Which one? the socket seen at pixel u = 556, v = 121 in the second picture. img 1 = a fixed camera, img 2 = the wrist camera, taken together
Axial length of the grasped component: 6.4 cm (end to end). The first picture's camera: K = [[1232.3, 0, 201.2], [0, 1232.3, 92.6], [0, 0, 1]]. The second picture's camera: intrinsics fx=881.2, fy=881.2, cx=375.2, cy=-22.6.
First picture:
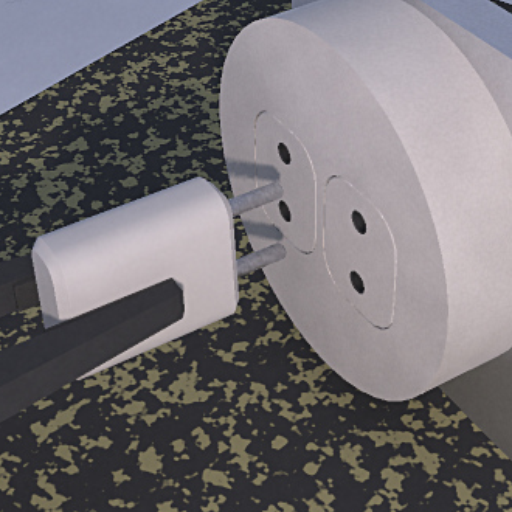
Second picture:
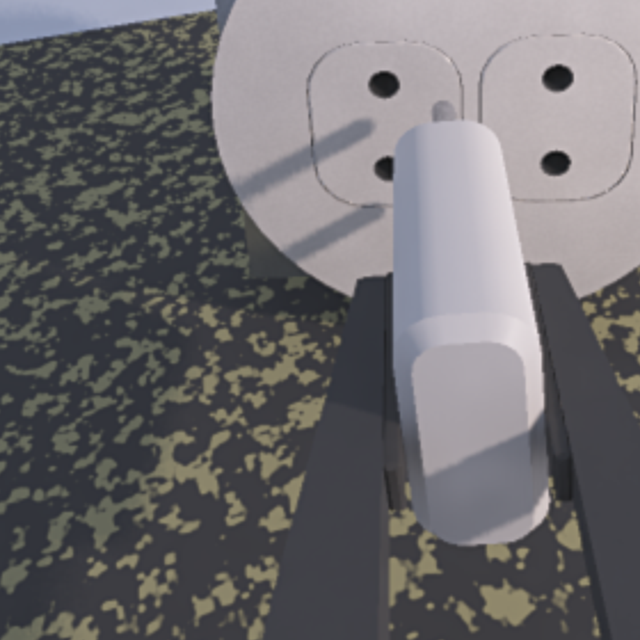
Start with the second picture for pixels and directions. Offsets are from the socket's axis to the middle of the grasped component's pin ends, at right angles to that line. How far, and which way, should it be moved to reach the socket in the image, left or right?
21.5 mm right

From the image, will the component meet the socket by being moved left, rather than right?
No

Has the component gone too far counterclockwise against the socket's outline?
Yes

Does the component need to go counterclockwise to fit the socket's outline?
No
